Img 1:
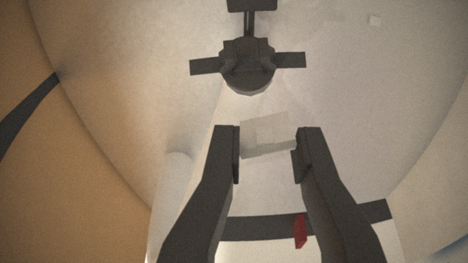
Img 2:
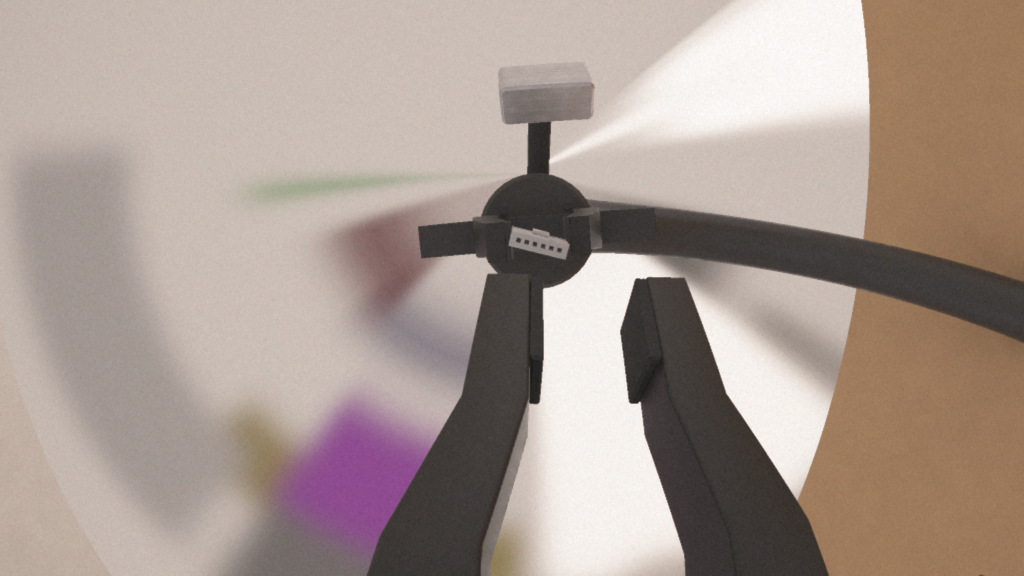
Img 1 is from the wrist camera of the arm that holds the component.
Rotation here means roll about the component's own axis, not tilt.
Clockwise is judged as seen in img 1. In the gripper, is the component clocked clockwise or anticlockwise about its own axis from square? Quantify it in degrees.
19° anticlockwise
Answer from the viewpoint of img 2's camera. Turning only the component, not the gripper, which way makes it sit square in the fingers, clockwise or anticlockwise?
anticlockwise
